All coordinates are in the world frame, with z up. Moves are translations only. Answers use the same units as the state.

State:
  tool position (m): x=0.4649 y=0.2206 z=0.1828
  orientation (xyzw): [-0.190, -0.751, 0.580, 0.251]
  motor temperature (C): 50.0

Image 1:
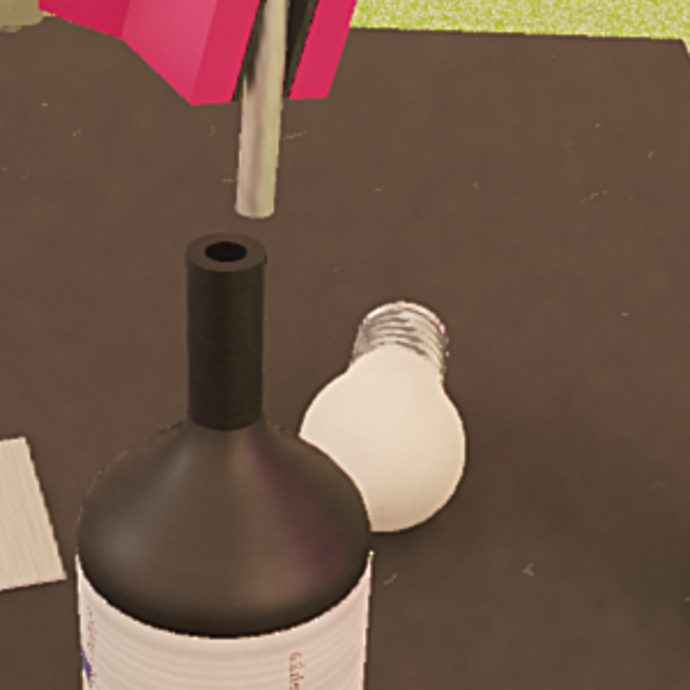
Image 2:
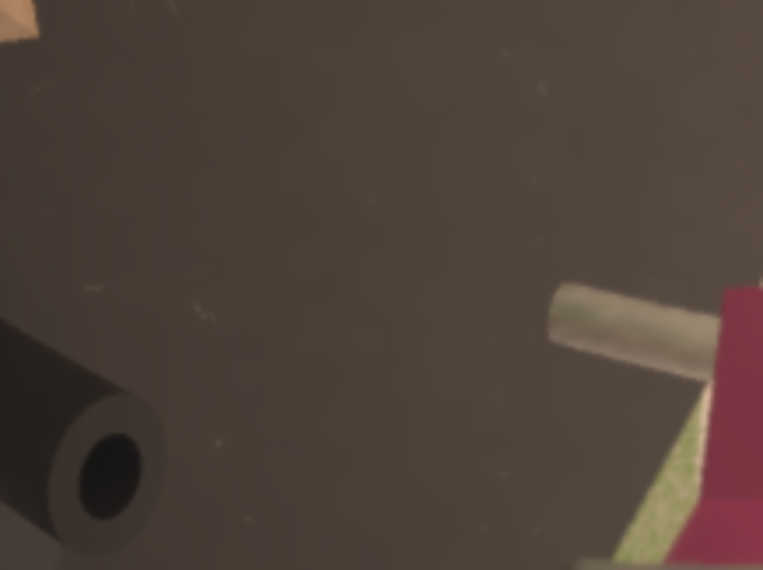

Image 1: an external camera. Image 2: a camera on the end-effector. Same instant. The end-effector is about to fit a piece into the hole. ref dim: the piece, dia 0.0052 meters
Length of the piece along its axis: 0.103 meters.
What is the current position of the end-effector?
x=0.4649 y=0.2206 z=0.1828
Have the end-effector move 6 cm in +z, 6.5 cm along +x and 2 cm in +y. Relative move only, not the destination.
x=0.0650 y=0.0200 z=0.0600
